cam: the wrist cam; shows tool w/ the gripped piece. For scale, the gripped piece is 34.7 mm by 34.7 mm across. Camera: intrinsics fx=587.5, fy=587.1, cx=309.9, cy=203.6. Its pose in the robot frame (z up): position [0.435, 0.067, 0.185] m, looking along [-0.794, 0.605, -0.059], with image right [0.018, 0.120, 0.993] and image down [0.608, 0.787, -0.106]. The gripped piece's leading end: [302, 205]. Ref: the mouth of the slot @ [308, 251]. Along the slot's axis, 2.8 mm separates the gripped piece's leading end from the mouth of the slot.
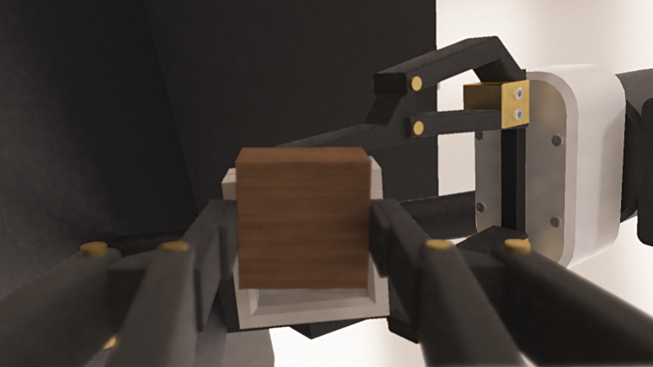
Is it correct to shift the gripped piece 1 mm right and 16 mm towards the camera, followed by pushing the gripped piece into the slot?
Not yet. That move goes the wrong way. Twist the gripped piece 5° counterclockwise, as seen from its tail end. Shift the gripped piece 1 mm right and 16 mm away from the camera. Then slide it straight in.

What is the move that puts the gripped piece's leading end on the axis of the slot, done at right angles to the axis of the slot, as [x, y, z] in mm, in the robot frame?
[6.1, 14.5, 0.0]

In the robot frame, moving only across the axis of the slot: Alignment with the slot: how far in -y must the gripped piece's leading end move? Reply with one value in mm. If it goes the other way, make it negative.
-14

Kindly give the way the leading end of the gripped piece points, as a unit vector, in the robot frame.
[-0.92, 0.39, -0.06]
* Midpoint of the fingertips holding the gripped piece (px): [303, 221]
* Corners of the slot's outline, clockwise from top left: [244, 200], [362, 190], [369, 299], [257, 309]
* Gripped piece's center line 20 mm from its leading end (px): [303, 223]
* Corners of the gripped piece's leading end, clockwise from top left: [242, 147], [361, 147], [358, 259], [245, 260]
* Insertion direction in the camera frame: [-0.03, -0.25, 0.97]
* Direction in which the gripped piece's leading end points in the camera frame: [-0.03, -0.25, 0.97]
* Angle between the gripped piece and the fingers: 0°
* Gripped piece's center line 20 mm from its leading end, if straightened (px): [303, 223]
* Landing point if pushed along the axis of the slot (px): [302, 202]
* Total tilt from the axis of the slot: 0°
